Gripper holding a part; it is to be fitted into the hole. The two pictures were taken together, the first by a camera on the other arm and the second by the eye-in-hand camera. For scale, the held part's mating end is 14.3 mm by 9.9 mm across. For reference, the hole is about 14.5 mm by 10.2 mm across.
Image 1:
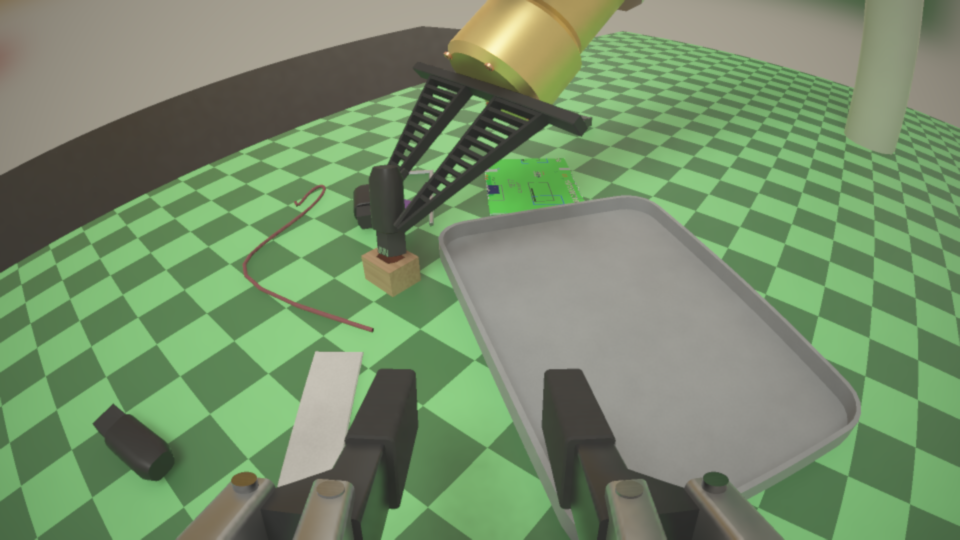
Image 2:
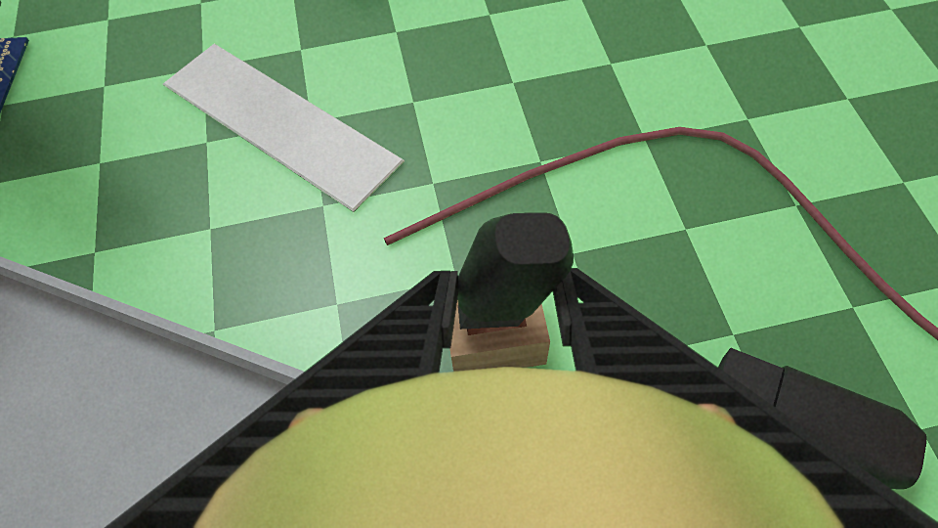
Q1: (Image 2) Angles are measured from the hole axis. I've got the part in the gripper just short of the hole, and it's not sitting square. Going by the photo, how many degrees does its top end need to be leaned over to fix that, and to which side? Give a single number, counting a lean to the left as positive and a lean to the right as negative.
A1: 11°
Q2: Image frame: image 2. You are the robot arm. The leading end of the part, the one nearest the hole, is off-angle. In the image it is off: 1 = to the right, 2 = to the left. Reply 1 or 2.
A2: 2
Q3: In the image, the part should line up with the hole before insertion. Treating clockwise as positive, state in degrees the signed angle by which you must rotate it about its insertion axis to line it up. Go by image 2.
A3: -3°
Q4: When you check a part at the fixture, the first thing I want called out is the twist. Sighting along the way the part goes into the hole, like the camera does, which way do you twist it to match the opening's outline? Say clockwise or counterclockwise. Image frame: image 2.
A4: counterclockwise
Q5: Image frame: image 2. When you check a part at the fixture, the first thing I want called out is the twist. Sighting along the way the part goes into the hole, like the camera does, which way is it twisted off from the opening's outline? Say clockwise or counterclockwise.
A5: clockwise
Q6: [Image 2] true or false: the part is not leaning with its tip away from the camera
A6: false
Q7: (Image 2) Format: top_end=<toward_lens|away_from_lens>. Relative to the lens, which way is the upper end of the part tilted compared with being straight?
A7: top_end=toward_lens
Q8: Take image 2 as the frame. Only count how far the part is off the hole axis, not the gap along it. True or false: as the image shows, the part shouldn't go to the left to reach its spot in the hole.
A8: True
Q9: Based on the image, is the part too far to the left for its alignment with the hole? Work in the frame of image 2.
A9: Yes
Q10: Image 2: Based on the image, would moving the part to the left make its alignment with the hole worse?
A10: Yes
